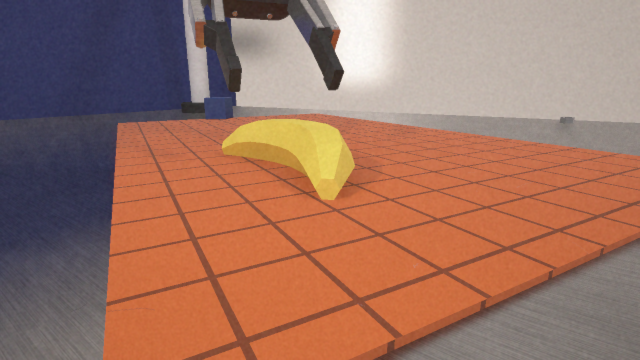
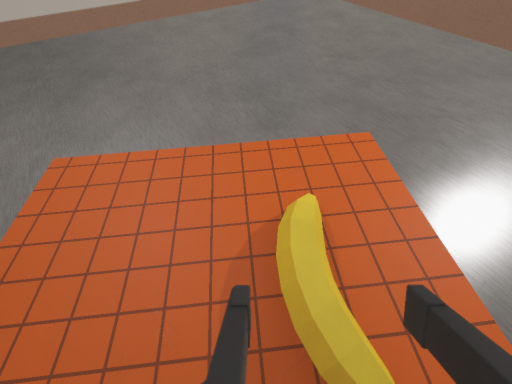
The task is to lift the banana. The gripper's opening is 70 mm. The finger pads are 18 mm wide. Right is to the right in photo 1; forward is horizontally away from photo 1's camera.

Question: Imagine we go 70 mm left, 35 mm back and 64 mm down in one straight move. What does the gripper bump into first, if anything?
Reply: The banana
